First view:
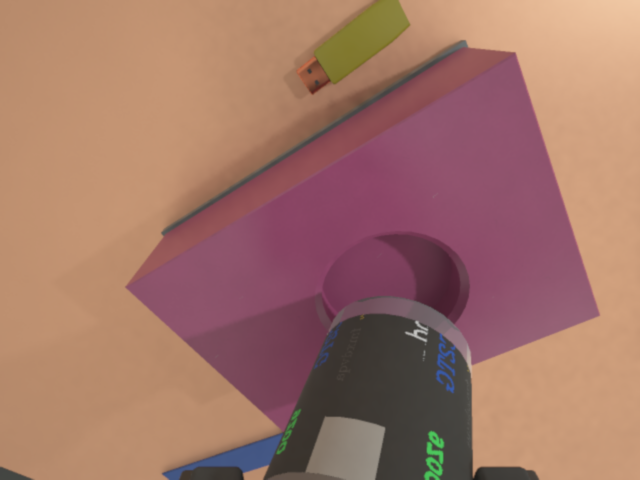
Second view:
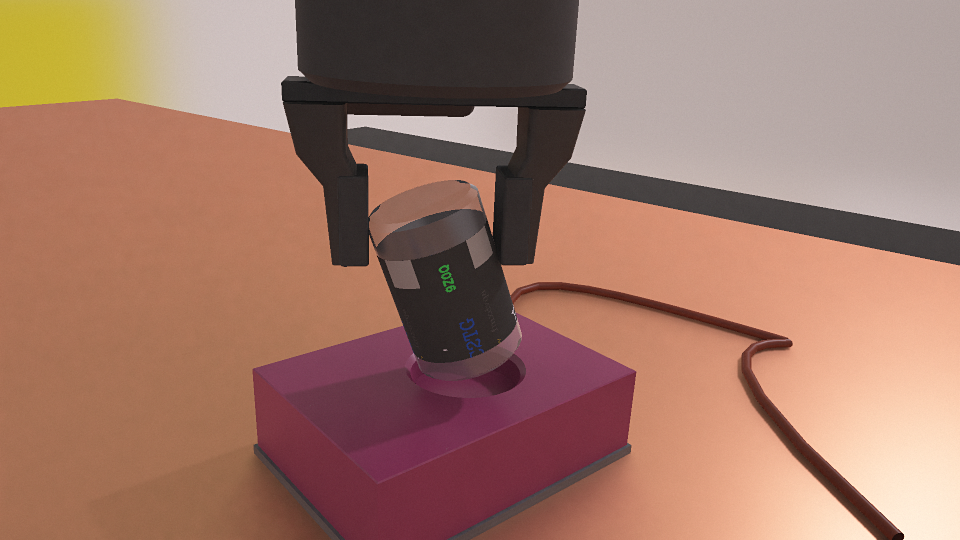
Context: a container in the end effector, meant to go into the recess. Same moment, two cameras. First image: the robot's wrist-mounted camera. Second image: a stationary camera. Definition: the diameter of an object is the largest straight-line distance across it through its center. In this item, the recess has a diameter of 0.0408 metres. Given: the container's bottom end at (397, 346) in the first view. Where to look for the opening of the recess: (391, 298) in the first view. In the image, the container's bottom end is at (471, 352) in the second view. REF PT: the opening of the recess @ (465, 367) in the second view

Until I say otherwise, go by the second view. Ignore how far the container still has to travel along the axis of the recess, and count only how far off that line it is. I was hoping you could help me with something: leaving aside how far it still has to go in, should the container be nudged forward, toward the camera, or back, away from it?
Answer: back
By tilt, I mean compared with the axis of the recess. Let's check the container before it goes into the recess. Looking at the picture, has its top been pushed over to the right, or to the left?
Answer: Left
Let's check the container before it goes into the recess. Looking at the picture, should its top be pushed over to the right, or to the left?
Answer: Right
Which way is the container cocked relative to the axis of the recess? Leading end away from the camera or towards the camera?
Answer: Away
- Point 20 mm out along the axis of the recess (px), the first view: (405, 350)
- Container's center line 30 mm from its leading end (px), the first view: (375, 448)
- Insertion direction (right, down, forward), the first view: [0.00, -0.49, 0.87]
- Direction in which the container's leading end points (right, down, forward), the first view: [0.32, -0.49, 0.81]
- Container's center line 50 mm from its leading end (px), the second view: (428, 225)
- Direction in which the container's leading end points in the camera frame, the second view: [0.28, 0.88, 0.39]
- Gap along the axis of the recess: 10.4 mm
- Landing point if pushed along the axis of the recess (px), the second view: (470, 378)
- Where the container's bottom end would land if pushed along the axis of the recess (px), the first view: (390, 321)
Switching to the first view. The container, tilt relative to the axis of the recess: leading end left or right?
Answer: Right
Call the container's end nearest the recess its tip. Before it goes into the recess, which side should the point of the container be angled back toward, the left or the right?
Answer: It should be angled back toward the left.
